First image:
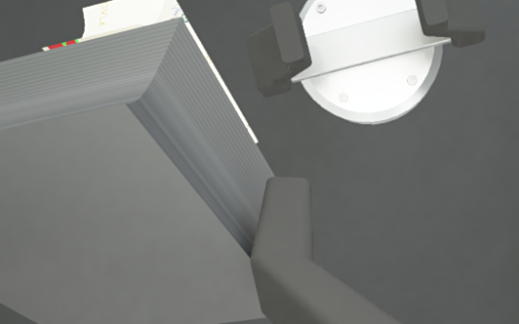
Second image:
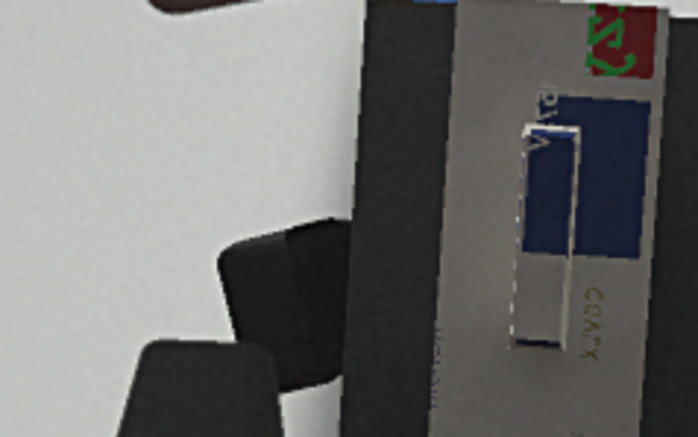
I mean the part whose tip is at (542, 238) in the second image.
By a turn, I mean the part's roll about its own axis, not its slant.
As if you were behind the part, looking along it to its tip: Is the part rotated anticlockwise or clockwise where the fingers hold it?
Anticlockwise
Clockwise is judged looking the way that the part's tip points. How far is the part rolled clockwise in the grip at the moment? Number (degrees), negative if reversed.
-17.7
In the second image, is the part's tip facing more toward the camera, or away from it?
Toward
